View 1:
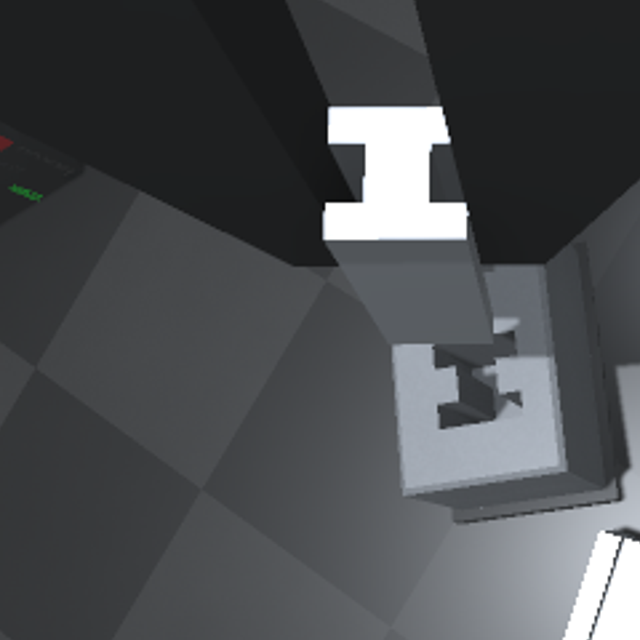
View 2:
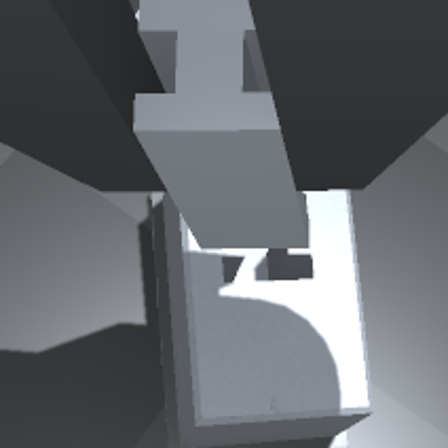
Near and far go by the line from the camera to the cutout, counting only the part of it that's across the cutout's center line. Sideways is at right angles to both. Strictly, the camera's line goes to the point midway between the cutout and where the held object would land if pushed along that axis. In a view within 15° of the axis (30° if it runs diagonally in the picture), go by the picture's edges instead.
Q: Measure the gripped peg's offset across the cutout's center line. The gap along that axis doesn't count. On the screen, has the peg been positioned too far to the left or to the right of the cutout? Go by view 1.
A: It has been positioned too far to the right.

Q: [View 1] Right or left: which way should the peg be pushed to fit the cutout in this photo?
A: It should be pushed to the left.

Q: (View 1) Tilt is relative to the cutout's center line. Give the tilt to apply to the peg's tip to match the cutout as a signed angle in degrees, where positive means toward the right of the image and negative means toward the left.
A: +15°

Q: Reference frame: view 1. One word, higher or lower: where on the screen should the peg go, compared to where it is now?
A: lower

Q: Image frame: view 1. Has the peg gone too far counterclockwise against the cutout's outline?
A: No
